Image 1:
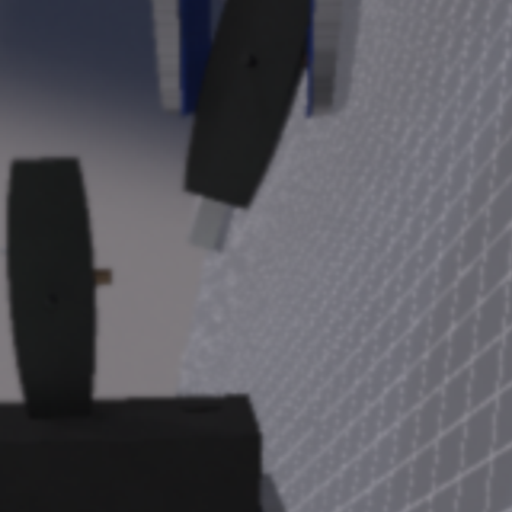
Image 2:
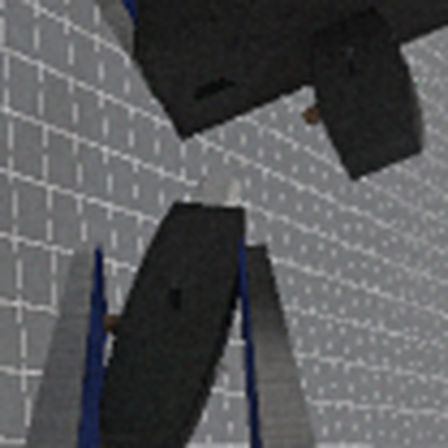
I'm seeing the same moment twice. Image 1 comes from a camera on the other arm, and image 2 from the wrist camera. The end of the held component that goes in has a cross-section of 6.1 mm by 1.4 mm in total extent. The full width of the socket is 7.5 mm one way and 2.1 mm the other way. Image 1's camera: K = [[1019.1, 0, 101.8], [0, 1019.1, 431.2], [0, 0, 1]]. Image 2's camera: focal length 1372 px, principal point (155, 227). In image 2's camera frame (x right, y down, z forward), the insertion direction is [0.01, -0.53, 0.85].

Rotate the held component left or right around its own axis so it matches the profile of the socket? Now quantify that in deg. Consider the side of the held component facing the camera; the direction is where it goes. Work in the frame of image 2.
Can't tell exactly from this view: probably between 42 degrees left and 14 degrees left. A closer look or another angle would help.
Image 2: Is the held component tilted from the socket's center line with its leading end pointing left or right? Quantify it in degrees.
right, 14 degrees
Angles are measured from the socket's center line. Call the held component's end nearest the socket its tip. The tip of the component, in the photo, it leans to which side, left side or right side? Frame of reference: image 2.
right
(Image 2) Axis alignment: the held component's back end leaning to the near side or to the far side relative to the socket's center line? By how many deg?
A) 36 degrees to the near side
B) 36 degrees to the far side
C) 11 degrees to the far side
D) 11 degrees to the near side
C
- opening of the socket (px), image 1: (201, 409)
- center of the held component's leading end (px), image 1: (201, 247)
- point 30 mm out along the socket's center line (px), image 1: (201, 219)
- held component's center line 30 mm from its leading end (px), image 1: (263, 38)
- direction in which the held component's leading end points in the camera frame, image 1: [-0.26, 0.91, 0.31]
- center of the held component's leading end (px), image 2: (220, 179)
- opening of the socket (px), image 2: (211, 88)
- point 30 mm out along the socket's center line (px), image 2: (217, 187)
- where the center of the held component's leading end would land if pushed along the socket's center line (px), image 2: (215, 96)
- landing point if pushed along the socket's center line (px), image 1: (201, 406)
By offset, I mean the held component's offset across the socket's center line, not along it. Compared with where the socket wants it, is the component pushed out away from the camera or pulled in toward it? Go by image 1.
Pushed out
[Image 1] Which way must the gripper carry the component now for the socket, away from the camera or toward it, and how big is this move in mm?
Toward the camera, 1.4 mm.
